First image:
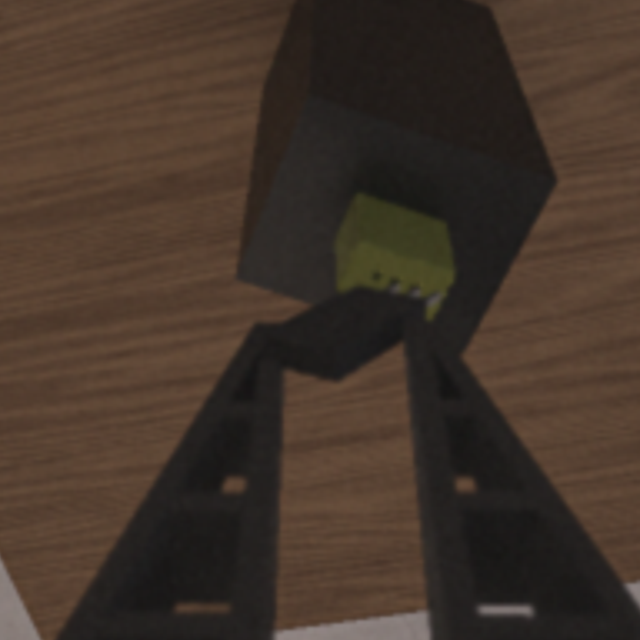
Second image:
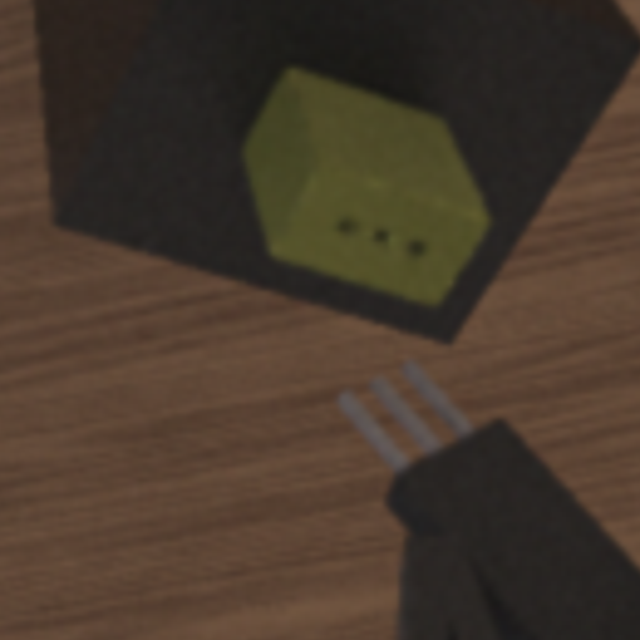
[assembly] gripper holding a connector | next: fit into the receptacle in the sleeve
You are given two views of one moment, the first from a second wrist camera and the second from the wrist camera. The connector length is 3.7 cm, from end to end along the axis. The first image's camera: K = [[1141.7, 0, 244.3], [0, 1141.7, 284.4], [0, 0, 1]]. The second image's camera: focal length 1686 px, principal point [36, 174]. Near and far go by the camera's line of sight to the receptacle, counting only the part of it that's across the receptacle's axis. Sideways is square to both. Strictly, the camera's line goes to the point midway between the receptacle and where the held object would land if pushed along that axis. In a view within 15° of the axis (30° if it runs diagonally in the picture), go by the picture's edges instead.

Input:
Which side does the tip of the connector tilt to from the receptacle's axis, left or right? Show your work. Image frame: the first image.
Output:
Tip at [416, 291]
30 mm back along its center line: [323, 343]
If it were straight, that would be at [430, 408]
The difference has a component of 100.2 px left
At about 7.56 px/mm, that's 100.2 / 7.56 = 13.3 mm
Its rear end leans asin(13.3 / 30) = 26° that way, so its tip points right
Answer: right
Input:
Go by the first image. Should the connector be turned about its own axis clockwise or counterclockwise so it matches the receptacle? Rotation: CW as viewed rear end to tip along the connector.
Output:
clockwise
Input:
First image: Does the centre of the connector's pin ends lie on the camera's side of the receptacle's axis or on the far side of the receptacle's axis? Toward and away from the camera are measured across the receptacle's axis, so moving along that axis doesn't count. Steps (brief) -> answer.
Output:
The first image: tip at [416, 291], receptacle at [395, 282]
The second image: tip at [375, 381], receptacle at [381, 239]
Let g be the gap along the axis, d the offset away from the first image's camera, and s the offset to the right in the first image
s ≈ 3.2 mm
In the first image it looks 1.7 mm out along the axis: 0.51 g + 0.86 d - 0.01 s = 1.7
In the second image it looks 11.3 mm out along the axis: 0.61 g - 0.76 d - 0.22 s = 11.3
Solving: g = 12.8 mm, d = -5.6 mm
Answer: camera's side
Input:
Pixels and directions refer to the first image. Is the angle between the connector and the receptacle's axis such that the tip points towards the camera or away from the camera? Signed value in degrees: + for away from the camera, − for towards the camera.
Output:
19
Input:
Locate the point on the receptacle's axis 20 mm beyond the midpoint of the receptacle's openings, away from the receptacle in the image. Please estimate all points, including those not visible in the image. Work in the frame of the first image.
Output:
[401, 349]
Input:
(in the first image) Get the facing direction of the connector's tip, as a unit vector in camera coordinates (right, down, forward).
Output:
[0.54, -0.23, 0.81]
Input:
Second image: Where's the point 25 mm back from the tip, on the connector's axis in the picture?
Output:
[576, 613]
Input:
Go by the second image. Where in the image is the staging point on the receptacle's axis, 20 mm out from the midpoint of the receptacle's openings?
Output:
[434, 381]
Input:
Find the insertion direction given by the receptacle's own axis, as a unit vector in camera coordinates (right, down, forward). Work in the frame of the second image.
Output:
[-0.04, -0.54, 0.84]
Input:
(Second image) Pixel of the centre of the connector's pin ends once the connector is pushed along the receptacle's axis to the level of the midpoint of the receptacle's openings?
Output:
[346, 292]
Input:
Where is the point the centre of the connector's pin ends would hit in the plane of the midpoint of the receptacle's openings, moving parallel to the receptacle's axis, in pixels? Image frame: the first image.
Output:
[411, 251]
